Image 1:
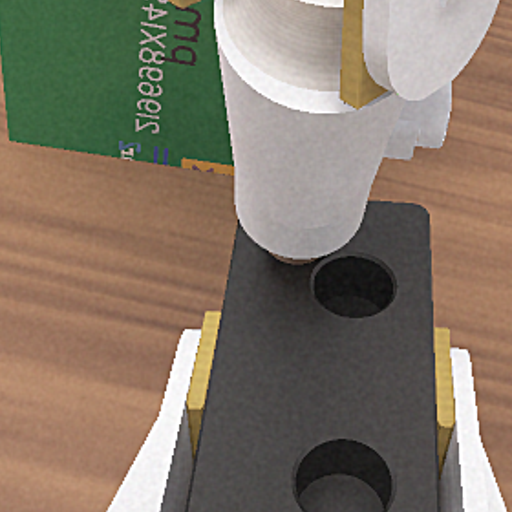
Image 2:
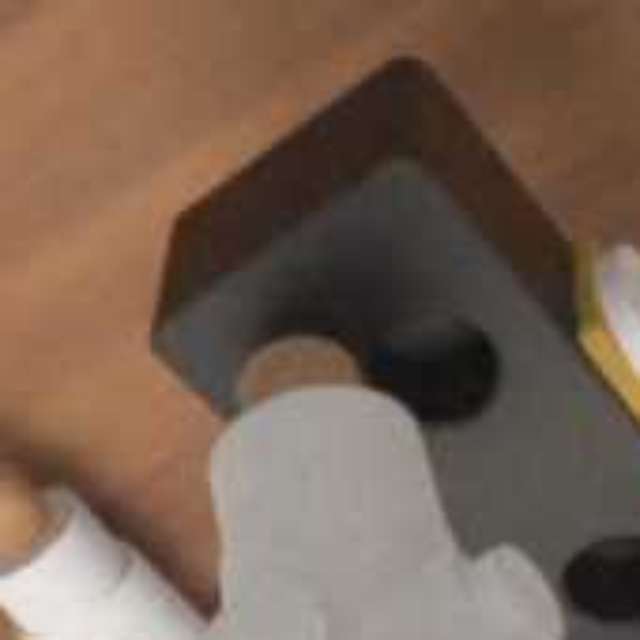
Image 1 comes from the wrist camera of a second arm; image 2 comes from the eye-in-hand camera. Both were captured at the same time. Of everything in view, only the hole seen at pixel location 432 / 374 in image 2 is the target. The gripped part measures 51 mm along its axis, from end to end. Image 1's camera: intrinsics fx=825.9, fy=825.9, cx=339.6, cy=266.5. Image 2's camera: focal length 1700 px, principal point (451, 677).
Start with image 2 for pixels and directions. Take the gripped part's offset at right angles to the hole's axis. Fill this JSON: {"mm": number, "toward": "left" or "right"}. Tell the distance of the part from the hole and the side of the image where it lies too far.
{"mm": 10.4, "toward": "left"}
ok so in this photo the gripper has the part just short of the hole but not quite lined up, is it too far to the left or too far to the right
too far to the left
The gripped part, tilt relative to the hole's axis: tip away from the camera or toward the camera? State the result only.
toward
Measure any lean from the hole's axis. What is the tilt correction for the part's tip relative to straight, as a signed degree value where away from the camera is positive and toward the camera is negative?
+9°
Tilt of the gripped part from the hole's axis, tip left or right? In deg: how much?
13 deg left
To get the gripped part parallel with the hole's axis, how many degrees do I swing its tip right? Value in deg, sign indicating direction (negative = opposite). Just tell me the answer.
13
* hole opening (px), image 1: (353, 283)
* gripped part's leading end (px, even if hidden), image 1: (296, 234)
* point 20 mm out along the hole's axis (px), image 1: (366, 165)
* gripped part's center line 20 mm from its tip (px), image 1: (306, 148)
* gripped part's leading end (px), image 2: (297, 379)
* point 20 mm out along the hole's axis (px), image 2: (432, 546)
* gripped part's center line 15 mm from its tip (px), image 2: (332, 528)
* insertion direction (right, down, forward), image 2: [-0.01, -0.72, 0.70]
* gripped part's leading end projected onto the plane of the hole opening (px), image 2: (298, 369)
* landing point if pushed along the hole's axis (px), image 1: (296, 241)
